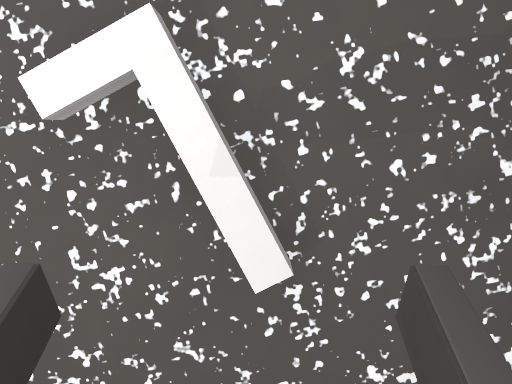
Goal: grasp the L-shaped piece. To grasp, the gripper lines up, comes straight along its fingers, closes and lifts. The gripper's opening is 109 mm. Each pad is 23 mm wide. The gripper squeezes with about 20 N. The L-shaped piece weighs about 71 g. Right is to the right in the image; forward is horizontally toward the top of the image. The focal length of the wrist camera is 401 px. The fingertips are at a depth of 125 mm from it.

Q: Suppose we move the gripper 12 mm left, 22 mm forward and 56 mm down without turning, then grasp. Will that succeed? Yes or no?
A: No

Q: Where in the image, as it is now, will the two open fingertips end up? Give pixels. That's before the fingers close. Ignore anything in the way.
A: (85, 192) and (332, 192)

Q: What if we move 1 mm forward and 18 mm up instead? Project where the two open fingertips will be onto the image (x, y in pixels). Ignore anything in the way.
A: (16, 314) and (427, 316)

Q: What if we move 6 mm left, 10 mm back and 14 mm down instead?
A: (55, 301) and (368, 303)

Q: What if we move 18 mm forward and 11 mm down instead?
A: (64, 226) and (393, 227)

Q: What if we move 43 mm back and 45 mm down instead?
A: (112, 342) and (360, 343)

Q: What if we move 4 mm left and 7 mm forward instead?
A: (37, 268) and (390, 270)
